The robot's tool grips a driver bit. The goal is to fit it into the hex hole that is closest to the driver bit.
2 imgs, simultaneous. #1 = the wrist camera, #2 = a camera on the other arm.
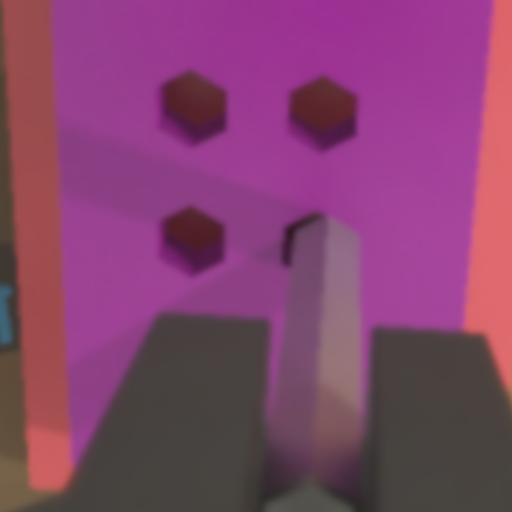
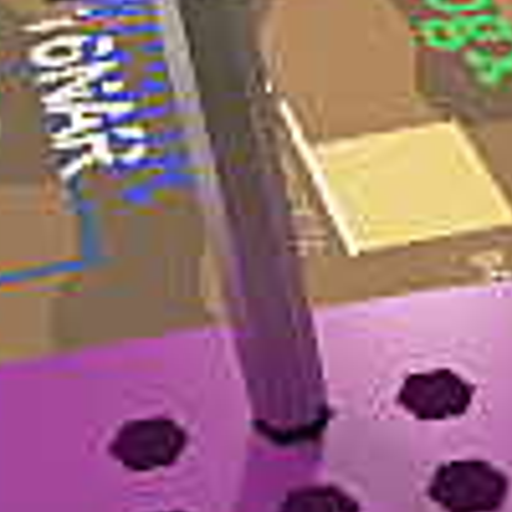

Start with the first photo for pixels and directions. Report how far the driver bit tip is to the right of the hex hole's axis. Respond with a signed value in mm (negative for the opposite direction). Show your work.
Tip at (326, 249), hex hole at (316, 247)
Gap along the axis ≈ 0.4 mm
Pushed straight in, it lands at (326, 247)
Its miss has a component of 10.2 px to the right
Scale that way ≈ 10.37 px/mm
Offset = 10.2 / 10.37 = 1.0 mm
Answer: +1.0
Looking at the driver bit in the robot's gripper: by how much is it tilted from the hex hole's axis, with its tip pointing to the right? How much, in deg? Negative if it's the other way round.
0
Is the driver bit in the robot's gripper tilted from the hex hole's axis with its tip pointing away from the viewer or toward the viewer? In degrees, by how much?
Away, 5 degrees
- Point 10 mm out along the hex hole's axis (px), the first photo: (313, 288)
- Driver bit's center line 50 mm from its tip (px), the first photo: (312, 469)
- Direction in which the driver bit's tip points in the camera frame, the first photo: [0.04, -0.36, 0.93]
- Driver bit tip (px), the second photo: (290, 407)
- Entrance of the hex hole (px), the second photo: (293, 418)
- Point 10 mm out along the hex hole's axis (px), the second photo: (285, 333)
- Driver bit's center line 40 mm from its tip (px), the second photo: (207, 24)
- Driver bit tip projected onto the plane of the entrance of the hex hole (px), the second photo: (290, 410)
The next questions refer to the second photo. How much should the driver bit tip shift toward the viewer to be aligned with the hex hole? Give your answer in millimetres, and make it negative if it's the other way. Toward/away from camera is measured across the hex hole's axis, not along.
+1.0
